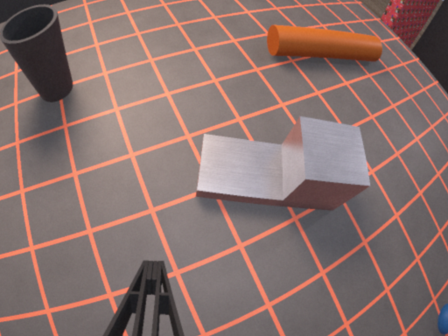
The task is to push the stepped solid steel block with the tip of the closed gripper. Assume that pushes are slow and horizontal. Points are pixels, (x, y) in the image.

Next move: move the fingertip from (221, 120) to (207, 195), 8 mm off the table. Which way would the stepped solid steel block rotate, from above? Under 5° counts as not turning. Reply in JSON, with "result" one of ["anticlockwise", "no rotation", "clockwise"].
{"result": "anticlockwise"}

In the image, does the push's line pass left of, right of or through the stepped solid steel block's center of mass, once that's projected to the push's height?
Left of it

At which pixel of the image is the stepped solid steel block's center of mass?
(300, 168)

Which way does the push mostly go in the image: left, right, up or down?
down
